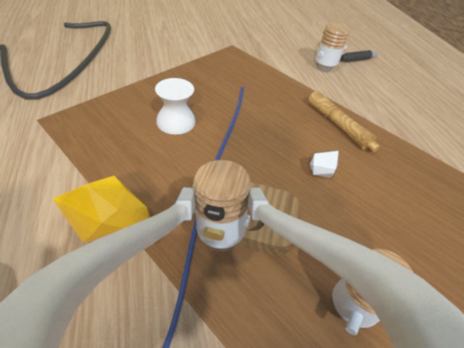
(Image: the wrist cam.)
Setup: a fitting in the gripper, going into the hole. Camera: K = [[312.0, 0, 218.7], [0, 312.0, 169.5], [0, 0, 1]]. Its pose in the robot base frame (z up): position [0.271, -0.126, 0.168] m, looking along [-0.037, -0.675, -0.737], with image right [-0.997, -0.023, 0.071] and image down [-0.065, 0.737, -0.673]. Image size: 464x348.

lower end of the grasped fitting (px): (221,239)
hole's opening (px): (250,217)
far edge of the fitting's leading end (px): (224,228)
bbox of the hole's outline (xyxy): [235, 205, 265, 230]
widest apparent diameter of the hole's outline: 30 px
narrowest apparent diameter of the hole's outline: 25 px
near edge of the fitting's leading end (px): (217,251)
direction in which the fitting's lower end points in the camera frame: [0.00, 0.75, 0.66]
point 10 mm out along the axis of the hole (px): (253,208)
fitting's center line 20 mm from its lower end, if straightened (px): (224,218)
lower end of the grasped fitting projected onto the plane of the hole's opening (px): (219,250)
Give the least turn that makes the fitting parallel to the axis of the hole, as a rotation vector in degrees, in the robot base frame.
[-6, -4, 0]
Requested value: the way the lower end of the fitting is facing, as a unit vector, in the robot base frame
[-0.07, 0.11, -0.99]
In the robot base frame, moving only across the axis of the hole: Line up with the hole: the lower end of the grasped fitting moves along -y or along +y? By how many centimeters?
2.25 cm -y
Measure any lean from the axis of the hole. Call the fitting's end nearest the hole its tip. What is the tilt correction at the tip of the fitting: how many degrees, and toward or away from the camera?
6° away from the camera
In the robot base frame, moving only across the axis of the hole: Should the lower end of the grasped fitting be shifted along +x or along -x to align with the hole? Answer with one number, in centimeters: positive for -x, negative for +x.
1.84
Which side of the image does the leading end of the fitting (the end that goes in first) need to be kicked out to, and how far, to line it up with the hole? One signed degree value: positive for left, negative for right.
5°
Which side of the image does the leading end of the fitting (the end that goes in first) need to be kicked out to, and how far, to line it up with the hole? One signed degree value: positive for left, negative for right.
5°
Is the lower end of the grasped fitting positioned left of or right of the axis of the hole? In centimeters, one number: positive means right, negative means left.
-1.37
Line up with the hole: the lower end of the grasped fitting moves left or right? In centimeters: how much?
1.37 cm right
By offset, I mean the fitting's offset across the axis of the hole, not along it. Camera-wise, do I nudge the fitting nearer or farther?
farther
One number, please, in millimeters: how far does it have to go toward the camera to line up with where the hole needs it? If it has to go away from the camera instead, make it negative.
-25.6 mm
